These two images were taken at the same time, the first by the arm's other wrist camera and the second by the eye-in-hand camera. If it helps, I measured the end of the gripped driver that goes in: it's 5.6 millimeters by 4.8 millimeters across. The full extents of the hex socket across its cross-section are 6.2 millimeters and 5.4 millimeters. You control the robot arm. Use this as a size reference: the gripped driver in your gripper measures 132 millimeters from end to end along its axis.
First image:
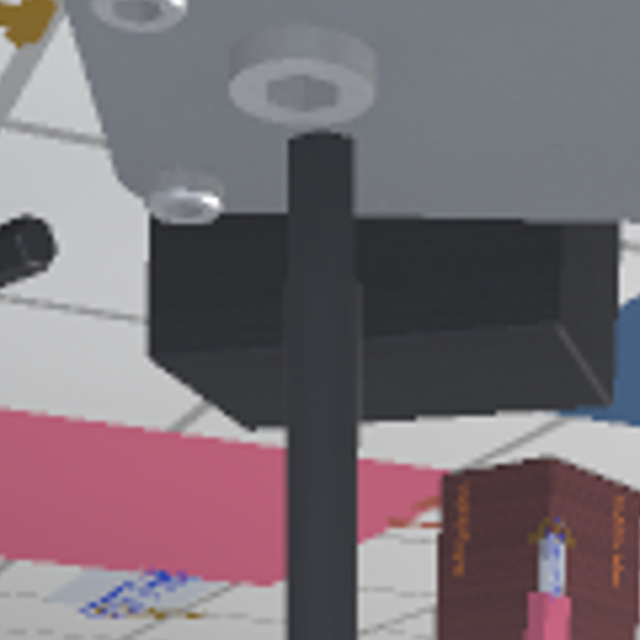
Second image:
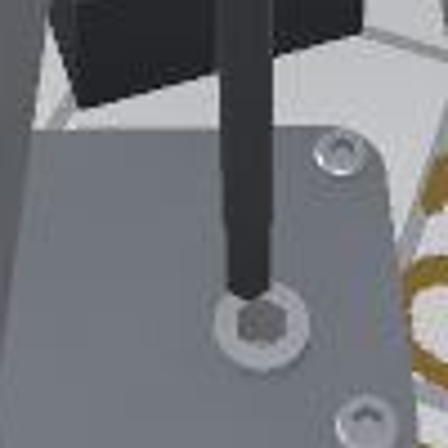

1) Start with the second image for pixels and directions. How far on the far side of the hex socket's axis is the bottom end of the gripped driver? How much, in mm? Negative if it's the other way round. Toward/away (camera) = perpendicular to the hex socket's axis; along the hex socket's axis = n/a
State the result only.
3.5
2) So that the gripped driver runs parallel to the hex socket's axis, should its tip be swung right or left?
Left
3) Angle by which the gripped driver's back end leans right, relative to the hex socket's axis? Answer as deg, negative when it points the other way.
-1.7
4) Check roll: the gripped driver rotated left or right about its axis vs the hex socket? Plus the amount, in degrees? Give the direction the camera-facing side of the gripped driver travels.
0.9° left
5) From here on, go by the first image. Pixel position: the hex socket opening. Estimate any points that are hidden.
[302, 93]
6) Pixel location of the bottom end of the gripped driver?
[321, 143]
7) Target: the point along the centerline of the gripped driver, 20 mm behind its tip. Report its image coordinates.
[321, 424]
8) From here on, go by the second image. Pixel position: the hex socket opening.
[261, 323]
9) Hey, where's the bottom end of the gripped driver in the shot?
[248, 281]
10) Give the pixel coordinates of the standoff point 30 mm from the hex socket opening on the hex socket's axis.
[269, 121]
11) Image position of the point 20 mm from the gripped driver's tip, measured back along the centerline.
[246, 150]
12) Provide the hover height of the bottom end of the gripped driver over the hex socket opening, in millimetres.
1.9
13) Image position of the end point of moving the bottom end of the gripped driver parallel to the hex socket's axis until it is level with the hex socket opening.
[247, 293]
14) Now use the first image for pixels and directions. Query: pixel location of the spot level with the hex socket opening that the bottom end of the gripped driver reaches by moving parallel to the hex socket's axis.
[322, 116]
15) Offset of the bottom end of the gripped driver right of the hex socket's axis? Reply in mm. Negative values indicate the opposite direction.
1.5
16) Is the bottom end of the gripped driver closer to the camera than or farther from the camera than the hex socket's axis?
Farther
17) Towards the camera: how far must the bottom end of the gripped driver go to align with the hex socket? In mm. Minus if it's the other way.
3.5
